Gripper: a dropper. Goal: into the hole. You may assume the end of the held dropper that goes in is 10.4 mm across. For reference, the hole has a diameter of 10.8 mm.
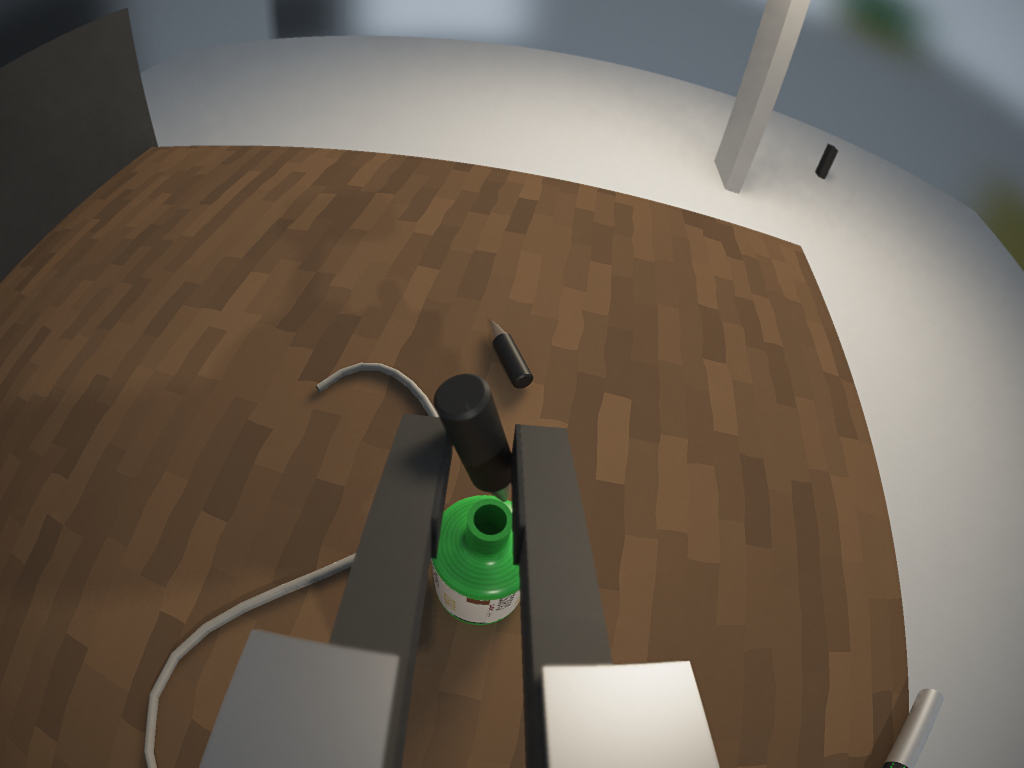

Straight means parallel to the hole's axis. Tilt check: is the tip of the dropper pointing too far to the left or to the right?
right
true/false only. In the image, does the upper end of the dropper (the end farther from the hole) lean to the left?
true
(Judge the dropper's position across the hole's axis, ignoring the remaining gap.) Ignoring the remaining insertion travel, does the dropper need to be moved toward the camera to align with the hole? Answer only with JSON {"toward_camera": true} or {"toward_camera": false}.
{"toward_camera": true}
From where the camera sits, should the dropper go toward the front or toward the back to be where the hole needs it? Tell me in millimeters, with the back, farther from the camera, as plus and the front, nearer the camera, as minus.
-2 mm
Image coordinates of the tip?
(504, 498)
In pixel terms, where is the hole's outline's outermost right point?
(506, 522)
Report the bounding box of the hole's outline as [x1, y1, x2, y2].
[473, 504, 507, 534]
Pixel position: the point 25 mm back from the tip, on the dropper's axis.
(486, 457)
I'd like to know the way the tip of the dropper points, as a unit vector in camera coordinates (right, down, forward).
[0.17, 0.62, 0.77]
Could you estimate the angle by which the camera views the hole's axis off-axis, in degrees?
23
